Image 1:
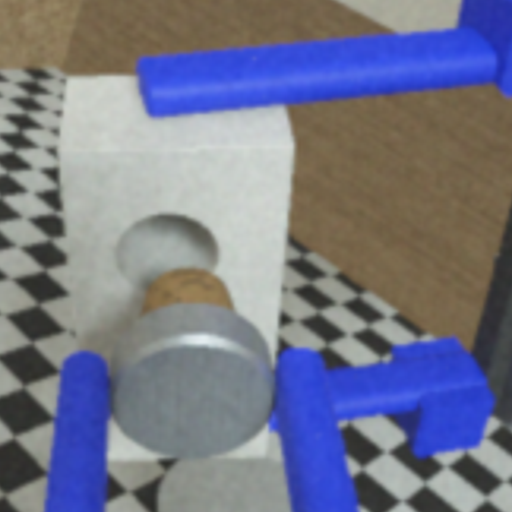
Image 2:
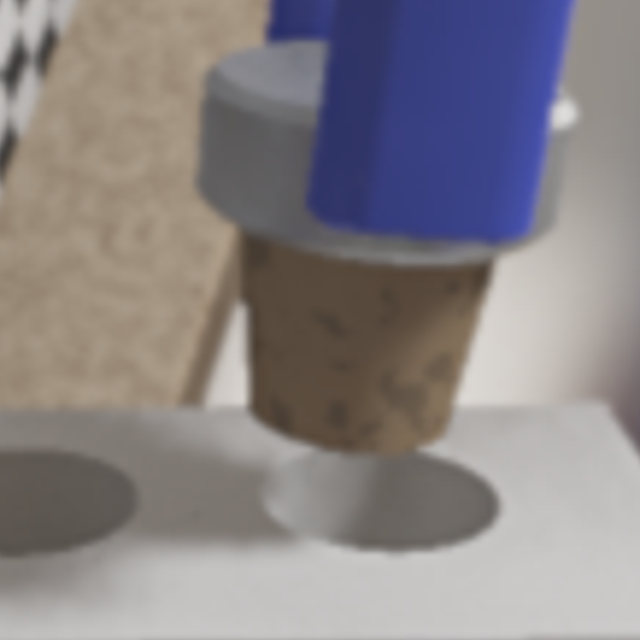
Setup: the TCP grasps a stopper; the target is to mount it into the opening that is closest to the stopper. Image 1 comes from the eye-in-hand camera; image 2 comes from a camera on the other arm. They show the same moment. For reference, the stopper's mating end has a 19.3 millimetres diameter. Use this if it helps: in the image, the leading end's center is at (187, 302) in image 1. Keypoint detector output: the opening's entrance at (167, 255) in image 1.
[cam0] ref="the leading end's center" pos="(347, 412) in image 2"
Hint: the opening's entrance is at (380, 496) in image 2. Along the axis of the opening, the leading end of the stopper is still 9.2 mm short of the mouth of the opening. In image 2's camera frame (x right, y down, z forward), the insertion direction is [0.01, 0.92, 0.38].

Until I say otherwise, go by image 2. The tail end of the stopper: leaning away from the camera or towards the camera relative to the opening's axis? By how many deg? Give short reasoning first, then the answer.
Leading end at (347, 412)
10 mm back along its center line: (361, 293)
If it were straight, that would be at (353, 293)
The difference has a component of 0.7 px away from the camera
At about 4.47 px/mm, that's 0.7 / 4.47 = 0.2 mm
Its tail end leans asin(0.2 / 10) = 1° that way, so its leading end points towards the camera
So: Away, 1 degree
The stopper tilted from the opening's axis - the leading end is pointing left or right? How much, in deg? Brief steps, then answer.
Leading end at (347, 412)
10 mm back along its center line: (361, 293)
If it were straight, that would be at (353, 293)
The difference has a component of 8.5 px right
At about 13.2 px/mm, that's 8.5 / 13.2 = 0.6 mm
Its tail end leans asin(0.6 / 10) = 3° that way, so its leading end points left
So: Left, 3 degrees
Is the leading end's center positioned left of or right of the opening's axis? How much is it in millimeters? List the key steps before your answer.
Leading end at (347, 412), opening at (380, 496)
Gap along the axis ≈ 9.2 mm
Pushed straight in, it lands at (342, 516)
Its miss has a component of 37.0 px left
Scale that way ≈ 12.38 px/mm
Offset = 37.0 / 12.38 = 3.0 mm
So: Left, 3.0 mm
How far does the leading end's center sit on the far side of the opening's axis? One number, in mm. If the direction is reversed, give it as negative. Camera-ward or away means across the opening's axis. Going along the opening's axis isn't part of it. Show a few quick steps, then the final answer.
Image 2: leading end at (347, 412), opening at (380, 496)
Image 1: leading end at (187, 302), opening at (167, 255)
Let g be the gap along the axis, d the offset away from image 2's camera, and s the offset to the right in image 2
s ≈ -3.0 mm
In image 2 it looks 6.4 mm out along the axis: 0.89 g + 0.45 d + 0.01 s = 6.4
In image 1 it looks 3.5 mm across the axis (right is positive): -0.98 d + 0.18 s = 3.5
Solving: g = 9.3 mm, d = -4.1 mm
So: -4.1
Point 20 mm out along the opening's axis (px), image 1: (169, 328)
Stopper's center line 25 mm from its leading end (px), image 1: (192, 397)
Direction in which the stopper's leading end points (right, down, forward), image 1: [-0.01, -0.57, 0.82]
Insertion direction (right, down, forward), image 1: [-0.01, -0.62, 0.78]
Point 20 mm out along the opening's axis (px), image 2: (393, 267)
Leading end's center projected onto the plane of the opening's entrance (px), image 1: (186, 270)
